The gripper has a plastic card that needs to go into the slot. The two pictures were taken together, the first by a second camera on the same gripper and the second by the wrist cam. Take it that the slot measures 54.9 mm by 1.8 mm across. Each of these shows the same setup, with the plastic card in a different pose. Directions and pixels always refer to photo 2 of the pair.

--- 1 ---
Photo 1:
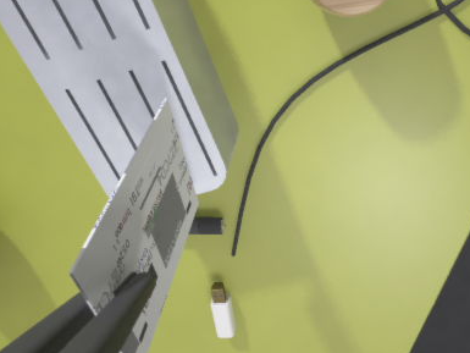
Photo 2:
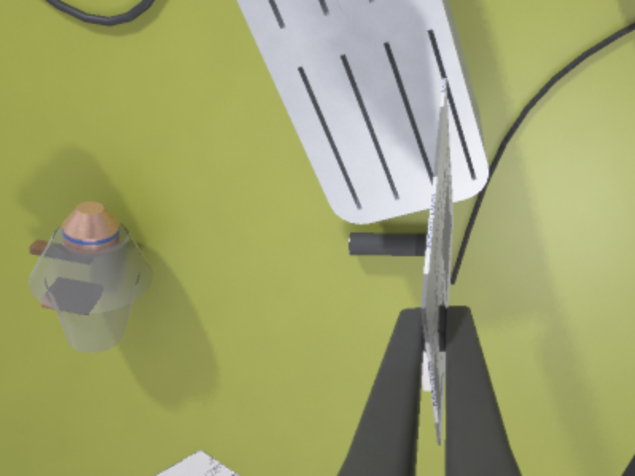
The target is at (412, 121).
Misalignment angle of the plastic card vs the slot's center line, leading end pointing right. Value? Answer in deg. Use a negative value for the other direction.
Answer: 3

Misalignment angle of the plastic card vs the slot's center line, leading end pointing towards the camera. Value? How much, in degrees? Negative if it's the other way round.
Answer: 10

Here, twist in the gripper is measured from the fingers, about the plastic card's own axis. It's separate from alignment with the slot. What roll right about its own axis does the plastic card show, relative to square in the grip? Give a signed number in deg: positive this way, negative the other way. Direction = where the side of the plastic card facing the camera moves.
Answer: 0

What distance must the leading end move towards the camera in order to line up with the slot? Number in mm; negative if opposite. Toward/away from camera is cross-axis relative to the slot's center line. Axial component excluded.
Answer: 5.0

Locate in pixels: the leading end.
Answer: (448, 152)

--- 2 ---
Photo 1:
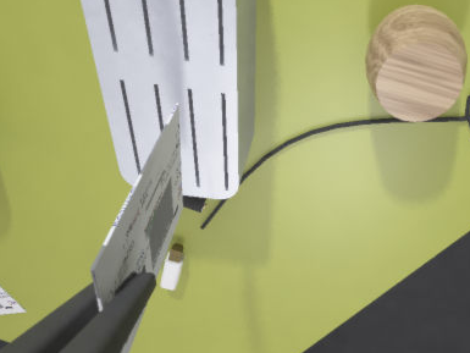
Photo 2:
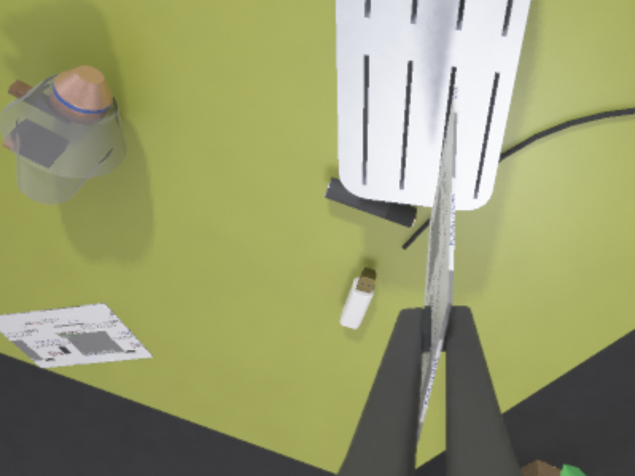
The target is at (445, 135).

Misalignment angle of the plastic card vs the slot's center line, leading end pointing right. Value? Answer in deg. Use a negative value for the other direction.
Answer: -2

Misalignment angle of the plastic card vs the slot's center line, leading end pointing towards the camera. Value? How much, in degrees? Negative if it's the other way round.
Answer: -2

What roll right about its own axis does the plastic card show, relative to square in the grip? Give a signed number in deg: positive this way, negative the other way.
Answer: 11

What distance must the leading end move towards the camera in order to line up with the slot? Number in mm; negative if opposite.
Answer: -5.7

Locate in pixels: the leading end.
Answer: (442, 158)

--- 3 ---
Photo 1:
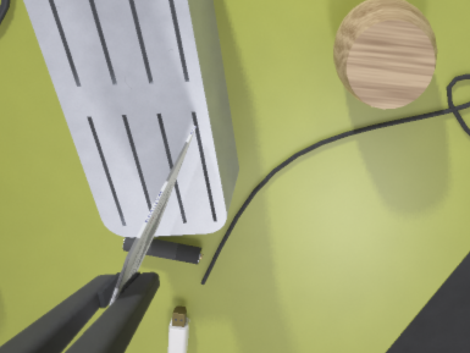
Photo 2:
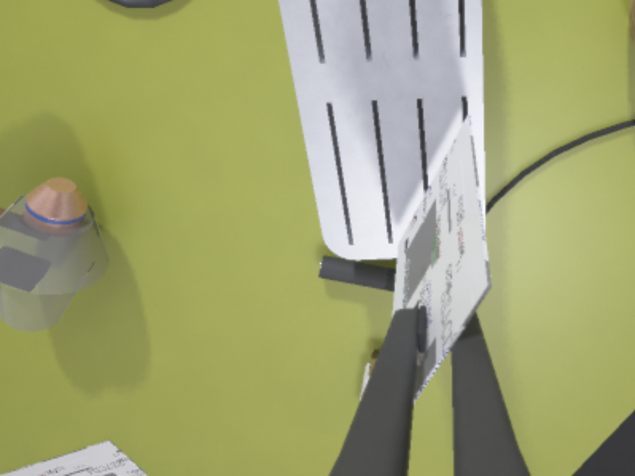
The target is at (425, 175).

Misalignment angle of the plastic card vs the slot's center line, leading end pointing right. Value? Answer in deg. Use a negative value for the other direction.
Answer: 0

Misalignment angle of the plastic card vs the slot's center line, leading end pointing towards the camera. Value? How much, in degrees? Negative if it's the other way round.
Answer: 0

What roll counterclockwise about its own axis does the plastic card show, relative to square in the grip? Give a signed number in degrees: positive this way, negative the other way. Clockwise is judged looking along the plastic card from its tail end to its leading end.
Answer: -29

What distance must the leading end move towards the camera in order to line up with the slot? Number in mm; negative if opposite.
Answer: 0.1

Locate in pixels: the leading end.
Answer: (432, 183)

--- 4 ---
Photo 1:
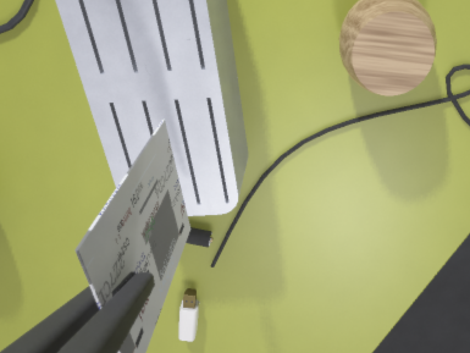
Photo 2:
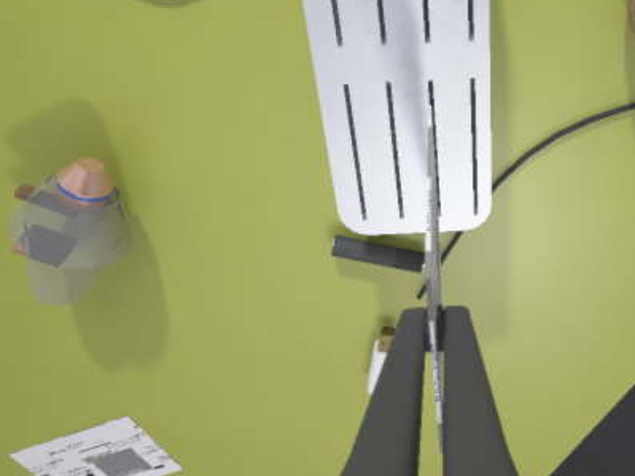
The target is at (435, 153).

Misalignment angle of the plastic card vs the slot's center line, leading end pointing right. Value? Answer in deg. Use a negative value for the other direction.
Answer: 0

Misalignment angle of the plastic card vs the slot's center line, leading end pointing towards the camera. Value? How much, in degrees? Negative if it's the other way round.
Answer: 0

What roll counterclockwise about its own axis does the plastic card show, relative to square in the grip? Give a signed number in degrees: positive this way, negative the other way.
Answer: 0

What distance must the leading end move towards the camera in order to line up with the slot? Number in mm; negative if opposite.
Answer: 0.0

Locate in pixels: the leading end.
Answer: (435, 182)

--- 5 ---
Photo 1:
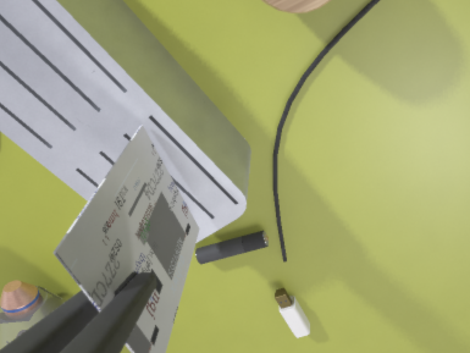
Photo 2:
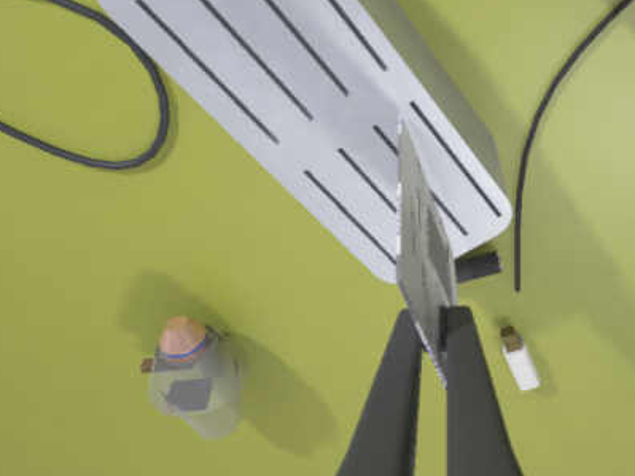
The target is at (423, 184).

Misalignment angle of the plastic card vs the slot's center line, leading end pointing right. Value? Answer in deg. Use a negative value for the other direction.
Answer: 0

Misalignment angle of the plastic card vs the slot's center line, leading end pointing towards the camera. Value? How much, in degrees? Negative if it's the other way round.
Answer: -5

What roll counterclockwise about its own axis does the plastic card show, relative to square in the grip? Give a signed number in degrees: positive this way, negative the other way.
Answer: 15

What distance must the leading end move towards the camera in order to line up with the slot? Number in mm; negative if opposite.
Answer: -2.2

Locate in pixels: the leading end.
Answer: (427, 185)
